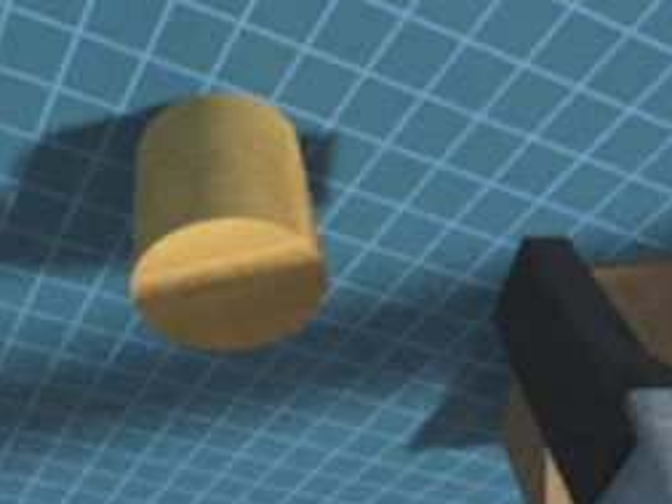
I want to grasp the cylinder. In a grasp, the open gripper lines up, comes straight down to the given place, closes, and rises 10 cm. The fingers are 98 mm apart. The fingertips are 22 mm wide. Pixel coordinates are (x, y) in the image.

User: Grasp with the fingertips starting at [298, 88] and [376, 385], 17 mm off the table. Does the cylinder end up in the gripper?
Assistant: No
